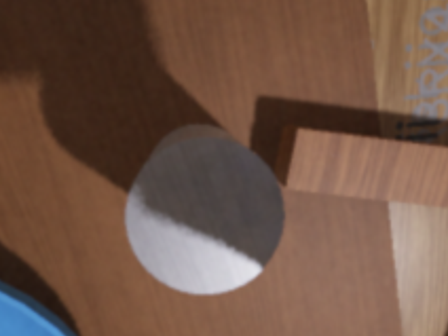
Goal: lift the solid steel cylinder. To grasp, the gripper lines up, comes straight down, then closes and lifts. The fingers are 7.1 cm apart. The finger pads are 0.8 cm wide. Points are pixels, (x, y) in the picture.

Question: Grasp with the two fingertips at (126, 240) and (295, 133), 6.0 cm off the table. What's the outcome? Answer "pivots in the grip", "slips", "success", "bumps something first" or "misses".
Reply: success
